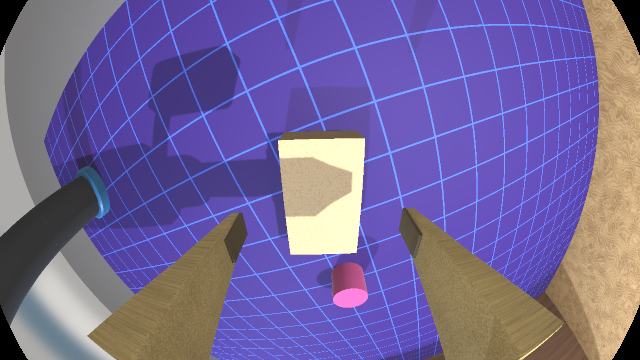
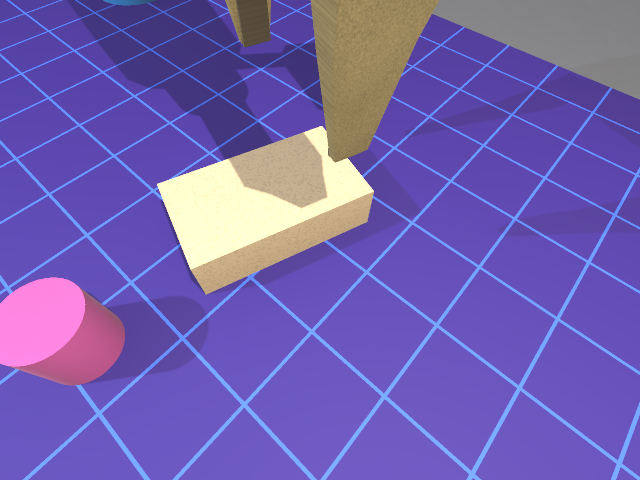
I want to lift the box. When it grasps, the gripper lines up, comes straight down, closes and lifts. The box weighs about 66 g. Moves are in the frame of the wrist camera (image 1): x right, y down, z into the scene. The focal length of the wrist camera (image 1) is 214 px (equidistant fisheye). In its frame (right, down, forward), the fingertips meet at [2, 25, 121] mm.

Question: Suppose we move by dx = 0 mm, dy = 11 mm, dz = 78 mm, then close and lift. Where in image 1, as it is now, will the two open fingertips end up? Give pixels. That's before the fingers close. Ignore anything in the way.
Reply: [273, 218] and [370, 215]

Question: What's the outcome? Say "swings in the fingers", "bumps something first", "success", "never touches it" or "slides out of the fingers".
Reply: success
